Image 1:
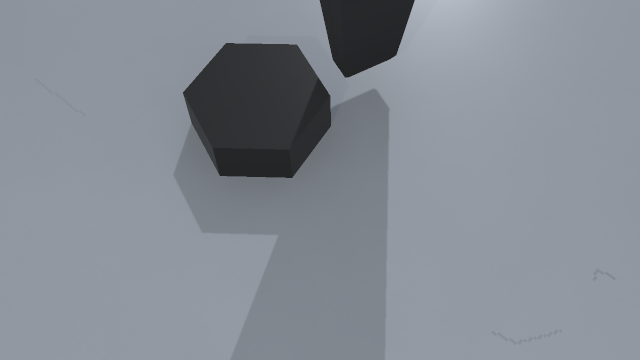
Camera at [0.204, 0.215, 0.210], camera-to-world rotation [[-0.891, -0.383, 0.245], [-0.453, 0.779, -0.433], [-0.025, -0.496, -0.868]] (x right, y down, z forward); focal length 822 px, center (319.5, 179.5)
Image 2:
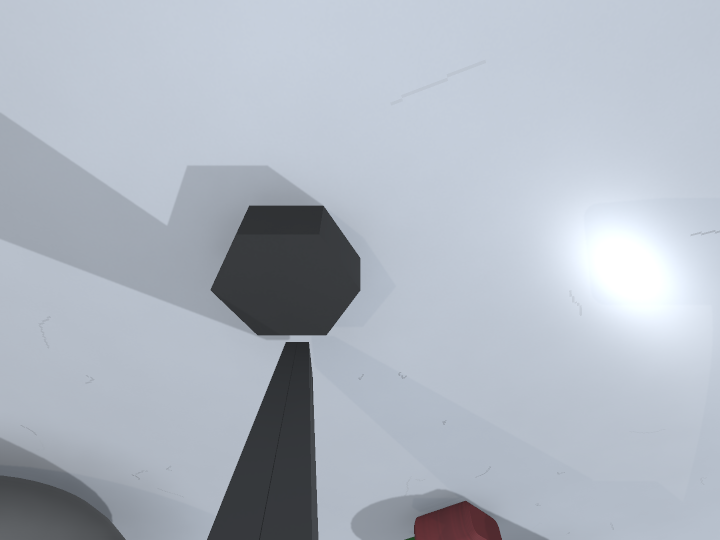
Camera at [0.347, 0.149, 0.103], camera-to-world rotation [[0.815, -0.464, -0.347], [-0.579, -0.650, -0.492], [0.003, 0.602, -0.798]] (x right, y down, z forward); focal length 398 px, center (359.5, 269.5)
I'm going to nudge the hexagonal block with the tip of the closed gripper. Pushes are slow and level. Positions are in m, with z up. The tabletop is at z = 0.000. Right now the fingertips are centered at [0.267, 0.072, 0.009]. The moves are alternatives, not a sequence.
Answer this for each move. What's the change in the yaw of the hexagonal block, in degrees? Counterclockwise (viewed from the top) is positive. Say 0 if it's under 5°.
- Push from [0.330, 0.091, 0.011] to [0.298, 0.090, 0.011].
-22
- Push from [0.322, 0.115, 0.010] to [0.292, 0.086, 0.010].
-31
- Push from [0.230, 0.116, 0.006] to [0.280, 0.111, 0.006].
-22
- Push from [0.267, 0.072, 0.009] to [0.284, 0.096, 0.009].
0
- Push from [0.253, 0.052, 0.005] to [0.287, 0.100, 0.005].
0
